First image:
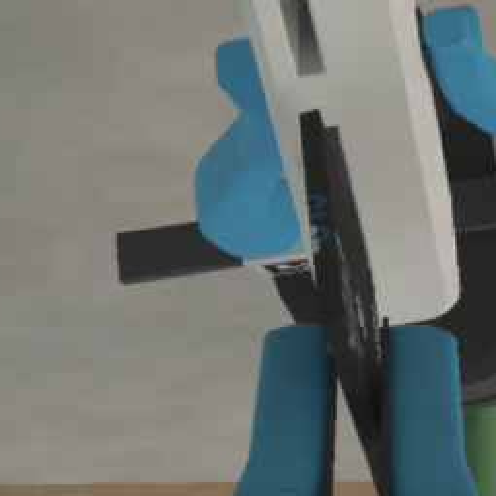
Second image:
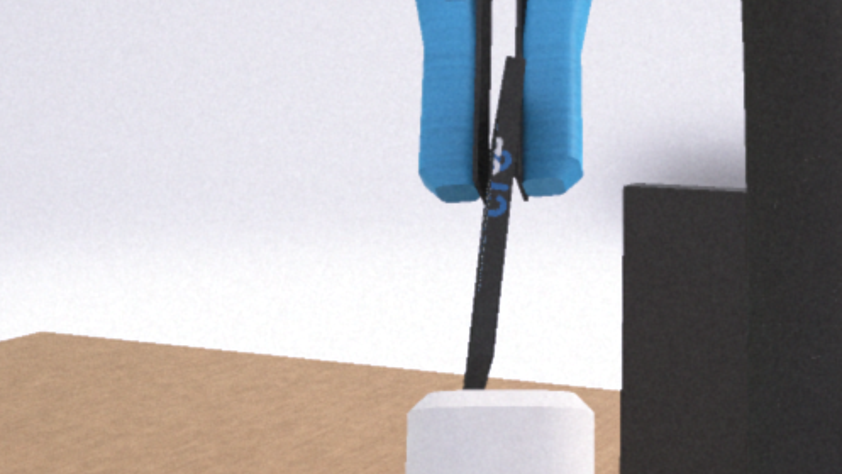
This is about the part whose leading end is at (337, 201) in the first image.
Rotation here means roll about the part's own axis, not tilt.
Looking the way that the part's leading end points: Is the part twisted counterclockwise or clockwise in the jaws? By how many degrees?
counterclockwise, 15°

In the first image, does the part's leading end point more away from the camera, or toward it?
away

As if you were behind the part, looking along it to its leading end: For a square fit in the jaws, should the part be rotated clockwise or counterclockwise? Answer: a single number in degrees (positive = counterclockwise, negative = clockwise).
-15

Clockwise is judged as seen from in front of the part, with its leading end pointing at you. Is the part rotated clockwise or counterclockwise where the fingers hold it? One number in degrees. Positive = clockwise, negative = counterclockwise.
15
